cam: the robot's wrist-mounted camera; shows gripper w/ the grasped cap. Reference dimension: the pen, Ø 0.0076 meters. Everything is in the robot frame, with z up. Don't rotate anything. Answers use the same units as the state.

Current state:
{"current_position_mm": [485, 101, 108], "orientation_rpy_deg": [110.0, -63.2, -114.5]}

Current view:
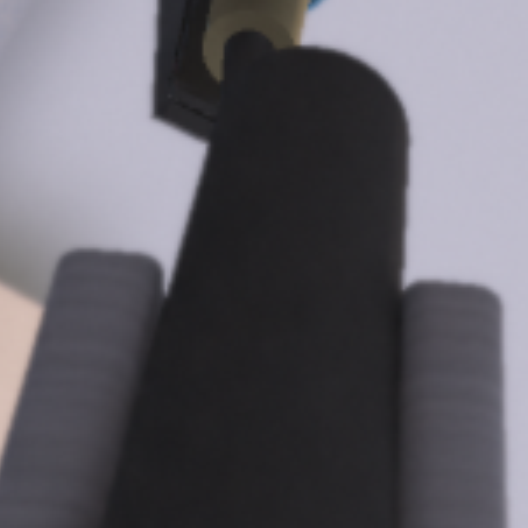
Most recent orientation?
[110.0, -63.2, -114.5]
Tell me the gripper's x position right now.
485 mm
